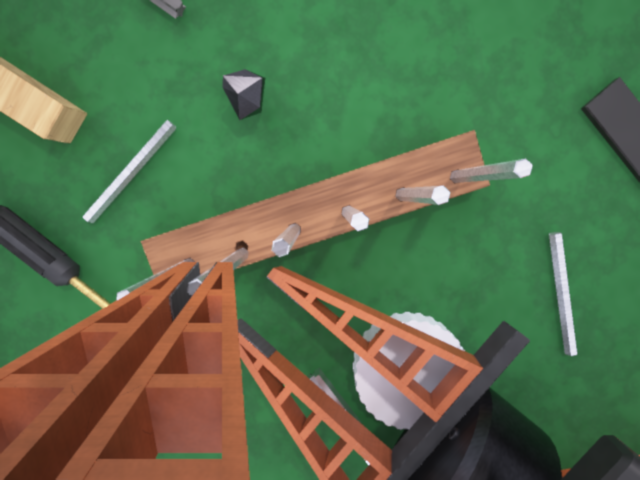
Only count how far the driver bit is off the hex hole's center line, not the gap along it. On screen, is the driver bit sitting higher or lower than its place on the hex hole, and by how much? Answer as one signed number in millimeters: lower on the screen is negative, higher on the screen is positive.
-2.9 mm
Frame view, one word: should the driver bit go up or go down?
up
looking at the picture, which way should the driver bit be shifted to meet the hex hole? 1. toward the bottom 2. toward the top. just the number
2
